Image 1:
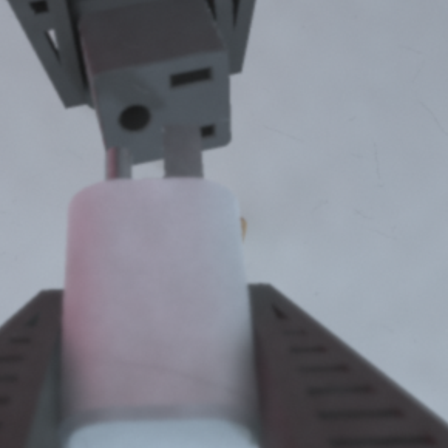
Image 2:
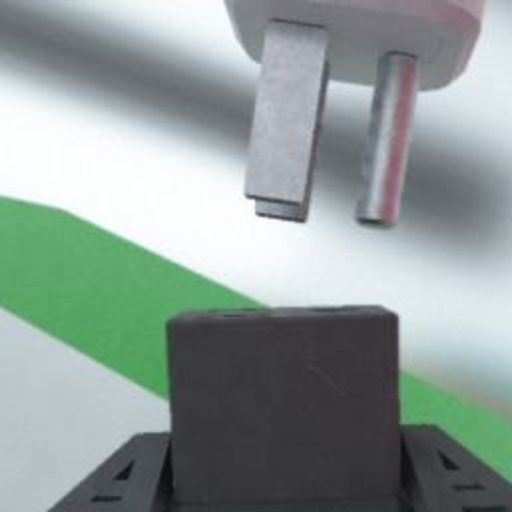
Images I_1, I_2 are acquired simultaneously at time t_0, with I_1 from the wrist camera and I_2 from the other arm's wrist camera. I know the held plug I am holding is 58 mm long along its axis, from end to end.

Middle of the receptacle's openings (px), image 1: (166, 113)
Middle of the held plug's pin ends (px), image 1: (151, 153)
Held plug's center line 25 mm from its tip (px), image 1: (155, 268)
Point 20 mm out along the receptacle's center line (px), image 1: (190, 185)
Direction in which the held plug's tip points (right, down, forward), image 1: [-0.03, -0.85, 0.53]
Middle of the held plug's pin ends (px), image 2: (322, 218)
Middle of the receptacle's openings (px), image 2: (281, 311)
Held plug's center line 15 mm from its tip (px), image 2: (343, 80)
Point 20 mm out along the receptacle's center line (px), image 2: (276, 125)
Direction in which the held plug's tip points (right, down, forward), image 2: [-0.15, 0.98, 0.12]
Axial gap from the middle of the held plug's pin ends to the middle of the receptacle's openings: 10 mm
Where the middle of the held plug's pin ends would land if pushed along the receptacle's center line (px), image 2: (324, 310)
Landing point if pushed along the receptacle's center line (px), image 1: (141, 118)
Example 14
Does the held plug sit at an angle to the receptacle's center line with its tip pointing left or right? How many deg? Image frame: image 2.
10° left
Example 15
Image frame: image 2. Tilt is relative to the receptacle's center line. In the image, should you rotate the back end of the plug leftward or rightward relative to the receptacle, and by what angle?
Leftward, 10°
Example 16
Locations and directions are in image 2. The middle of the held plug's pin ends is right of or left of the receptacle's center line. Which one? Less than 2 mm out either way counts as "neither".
Right
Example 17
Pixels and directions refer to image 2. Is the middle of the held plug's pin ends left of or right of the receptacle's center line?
Right
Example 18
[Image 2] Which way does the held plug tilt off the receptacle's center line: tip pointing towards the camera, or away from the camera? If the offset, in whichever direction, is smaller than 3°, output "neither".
Towards
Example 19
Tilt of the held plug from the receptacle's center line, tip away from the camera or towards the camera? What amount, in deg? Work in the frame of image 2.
6° towards
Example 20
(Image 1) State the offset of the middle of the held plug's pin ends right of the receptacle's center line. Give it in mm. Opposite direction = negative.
-5
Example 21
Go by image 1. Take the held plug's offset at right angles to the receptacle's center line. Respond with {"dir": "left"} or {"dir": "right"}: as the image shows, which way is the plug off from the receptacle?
{"dir": "left"}
